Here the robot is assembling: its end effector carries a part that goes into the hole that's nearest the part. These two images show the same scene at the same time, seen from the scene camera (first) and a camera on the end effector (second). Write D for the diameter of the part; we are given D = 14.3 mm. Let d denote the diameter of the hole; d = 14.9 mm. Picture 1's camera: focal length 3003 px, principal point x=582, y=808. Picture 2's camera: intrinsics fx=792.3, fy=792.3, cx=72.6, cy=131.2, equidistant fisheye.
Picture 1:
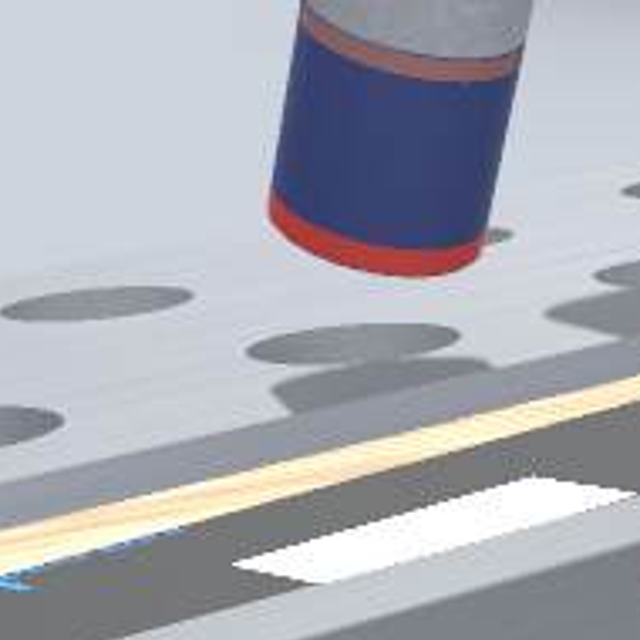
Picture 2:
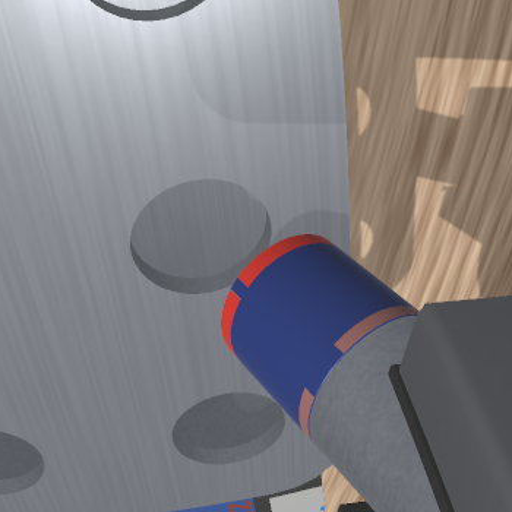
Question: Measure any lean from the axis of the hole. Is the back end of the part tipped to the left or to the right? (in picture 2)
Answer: right
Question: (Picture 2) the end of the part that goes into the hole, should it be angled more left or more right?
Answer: right
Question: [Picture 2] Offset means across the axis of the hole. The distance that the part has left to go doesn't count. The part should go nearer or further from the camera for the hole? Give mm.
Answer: Nearer, 3.1 mm.
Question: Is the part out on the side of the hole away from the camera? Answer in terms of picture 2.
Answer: Yes
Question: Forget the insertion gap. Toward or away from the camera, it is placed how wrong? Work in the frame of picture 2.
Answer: Too far away from the camera
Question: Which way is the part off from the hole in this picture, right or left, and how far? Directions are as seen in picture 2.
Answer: Right, 6.3 mm
